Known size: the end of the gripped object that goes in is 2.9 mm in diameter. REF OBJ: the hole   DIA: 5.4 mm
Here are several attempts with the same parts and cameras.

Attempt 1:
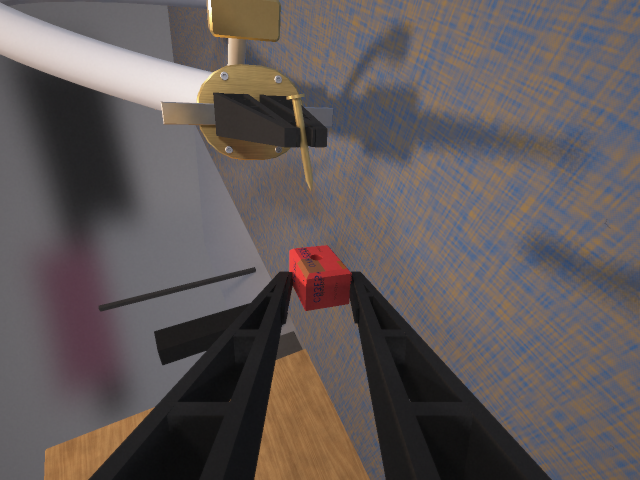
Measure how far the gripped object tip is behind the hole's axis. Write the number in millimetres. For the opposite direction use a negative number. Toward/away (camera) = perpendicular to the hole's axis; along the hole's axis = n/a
-0.6

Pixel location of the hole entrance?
(316, 257)

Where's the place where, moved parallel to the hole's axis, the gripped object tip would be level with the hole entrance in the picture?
(308, 257)

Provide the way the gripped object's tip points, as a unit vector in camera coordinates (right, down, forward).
[0.15, 0.91, 0.39]

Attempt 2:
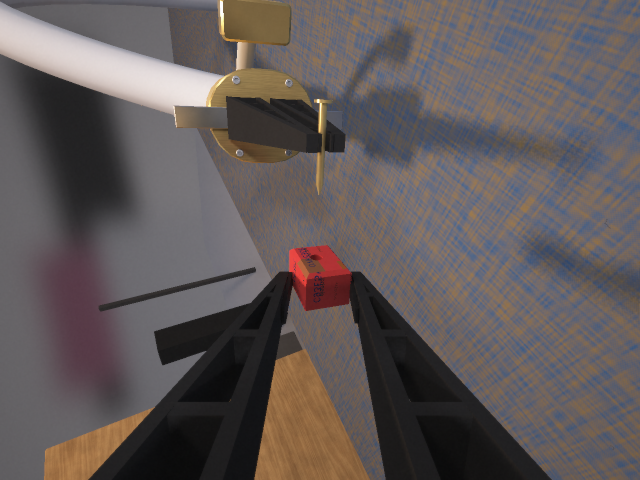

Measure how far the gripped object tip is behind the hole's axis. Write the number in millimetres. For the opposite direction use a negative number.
0.0

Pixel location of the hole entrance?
(316, 257)

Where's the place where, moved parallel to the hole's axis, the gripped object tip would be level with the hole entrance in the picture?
(316, 257)

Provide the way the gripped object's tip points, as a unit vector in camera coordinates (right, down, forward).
[-0.04, 0.92, 0.40]

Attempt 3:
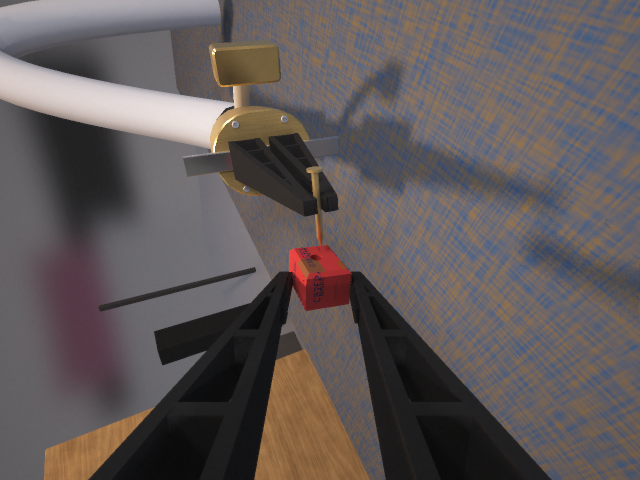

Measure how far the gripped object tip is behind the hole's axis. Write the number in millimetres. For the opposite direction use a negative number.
7.0

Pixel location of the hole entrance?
(316, 257)

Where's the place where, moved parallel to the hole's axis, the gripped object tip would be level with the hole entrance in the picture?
(320, 250)

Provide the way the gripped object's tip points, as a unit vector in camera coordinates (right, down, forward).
[0.08, 0.90, 0.43]

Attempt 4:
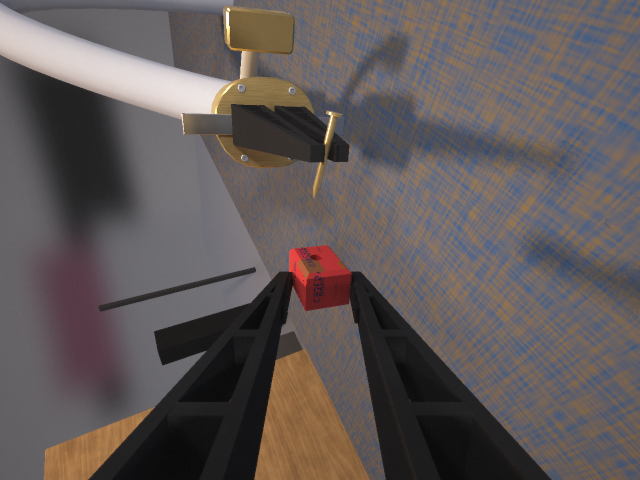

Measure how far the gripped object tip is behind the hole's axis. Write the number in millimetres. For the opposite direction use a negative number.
7.1

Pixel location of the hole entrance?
(316, 257)

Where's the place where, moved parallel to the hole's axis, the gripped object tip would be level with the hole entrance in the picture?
(311, 250)

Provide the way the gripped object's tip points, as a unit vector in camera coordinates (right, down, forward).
[-0.24, 0.88, 0.42]

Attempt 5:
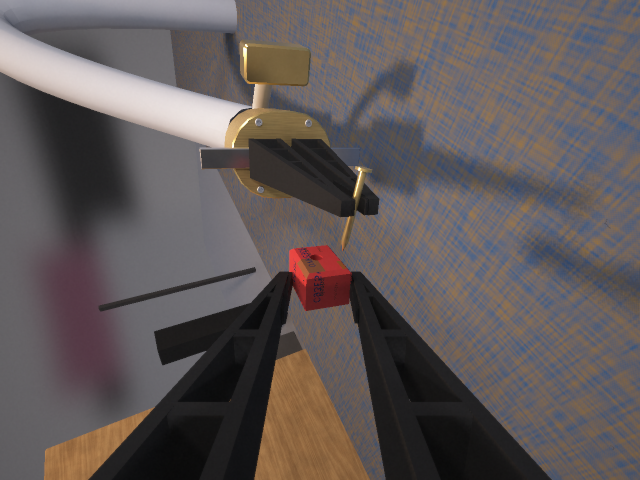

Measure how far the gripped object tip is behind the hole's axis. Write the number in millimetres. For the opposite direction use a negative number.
-2.5

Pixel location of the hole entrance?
(316, 257)

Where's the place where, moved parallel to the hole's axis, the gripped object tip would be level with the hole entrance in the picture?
(341, 261)

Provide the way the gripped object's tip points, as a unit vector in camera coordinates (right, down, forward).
[-0.21, 0.92, 0.34]

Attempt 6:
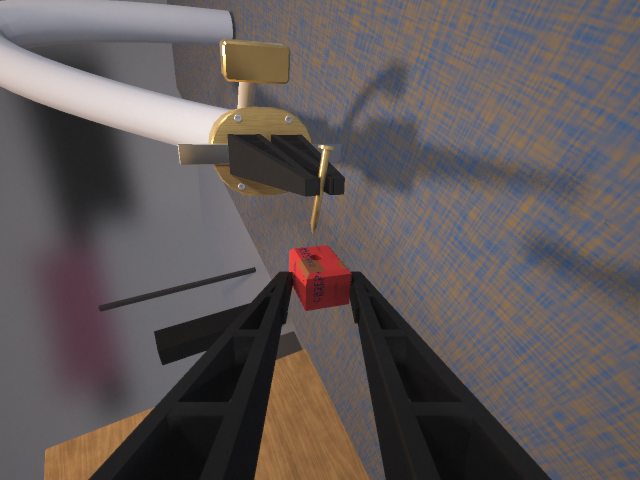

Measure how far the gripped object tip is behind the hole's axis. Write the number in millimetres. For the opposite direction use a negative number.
-3.5

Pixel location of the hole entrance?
(316, 257)

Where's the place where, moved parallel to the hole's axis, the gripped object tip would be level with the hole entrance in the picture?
(311, 261)

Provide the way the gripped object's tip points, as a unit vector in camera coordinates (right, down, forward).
[-0.16, 0.94, 0.31]

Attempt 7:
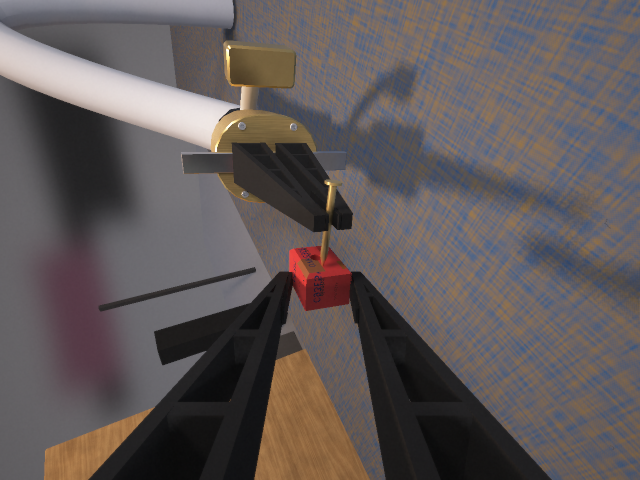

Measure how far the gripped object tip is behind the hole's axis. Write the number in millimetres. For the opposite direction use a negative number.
-8.0

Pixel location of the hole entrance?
(316, 257)

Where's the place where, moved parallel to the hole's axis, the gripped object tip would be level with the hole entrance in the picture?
(322, 266)

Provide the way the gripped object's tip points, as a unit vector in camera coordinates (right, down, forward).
[-0.12, 0.93, 0.35]

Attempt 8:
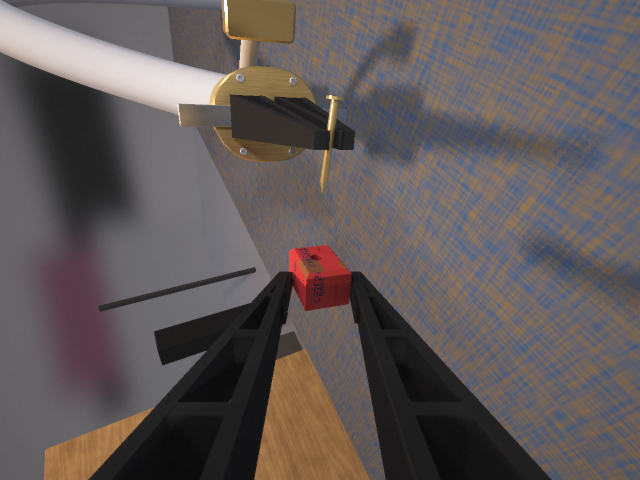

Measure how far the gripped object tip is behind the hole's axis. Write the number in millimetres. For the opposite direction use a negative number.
-1.5

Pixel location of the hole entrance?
(316, 257)

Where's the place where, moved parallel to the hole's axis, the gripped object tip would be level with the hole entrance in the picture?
(319, 259)

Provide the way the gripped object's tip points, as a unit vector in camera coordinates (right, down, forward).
[-0.13, 0.92, 0.37]
